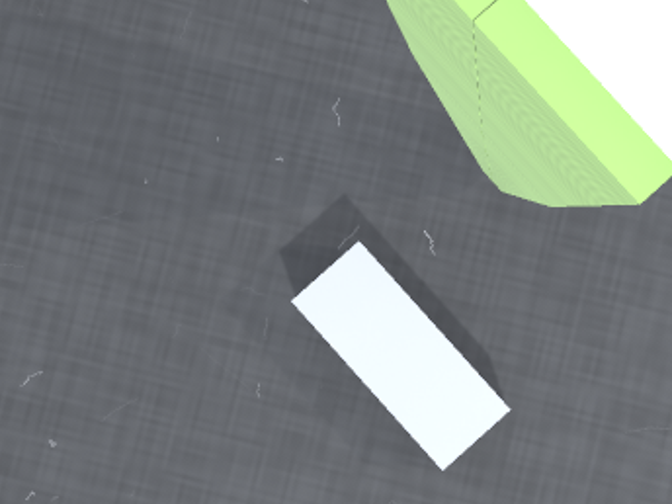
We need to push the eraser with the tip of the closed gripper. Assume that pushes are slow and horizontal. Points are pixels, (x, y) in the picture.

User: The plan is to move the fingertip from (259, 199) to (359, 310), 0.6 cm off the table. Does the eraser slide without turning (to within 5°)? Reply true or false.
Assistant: true
